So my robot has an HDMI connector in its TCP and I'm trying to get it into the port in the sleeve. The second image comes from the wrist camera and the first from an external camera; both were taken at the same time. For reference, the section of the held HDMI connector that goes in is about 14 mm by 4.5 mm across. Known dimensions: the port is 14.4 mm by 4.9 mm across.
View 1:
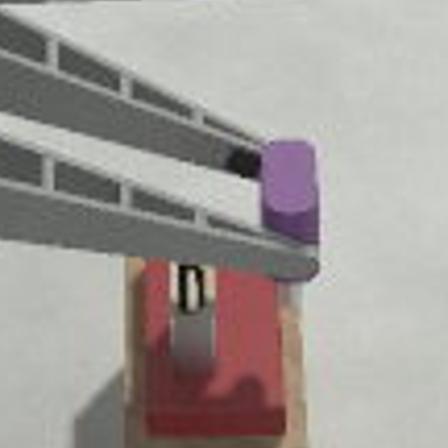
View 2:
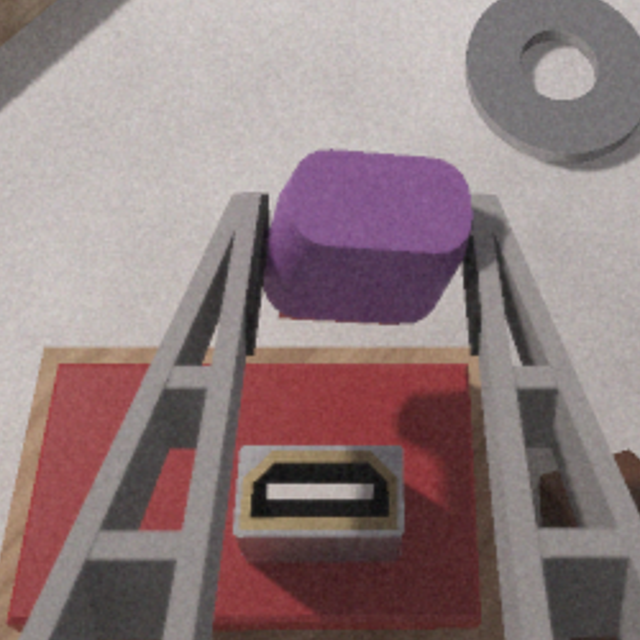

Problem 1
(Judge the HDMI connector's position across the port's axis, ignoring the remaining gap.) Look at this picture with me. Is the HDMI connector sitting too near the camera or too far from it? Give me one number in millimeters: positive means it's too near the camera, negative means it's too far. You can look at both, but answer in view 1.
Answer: +1.3 mm

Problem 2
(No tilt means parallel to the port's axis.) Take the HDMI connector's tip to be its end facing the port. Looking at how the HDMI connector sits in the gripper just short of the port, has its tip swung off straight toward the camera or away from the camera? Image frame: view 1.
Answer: Its tip has swung 9° away from the camera.

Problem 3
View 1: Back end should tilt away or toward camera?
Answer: away

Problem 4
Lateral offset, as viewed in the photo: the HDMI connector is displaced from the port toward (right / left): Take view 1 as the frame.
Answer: Right
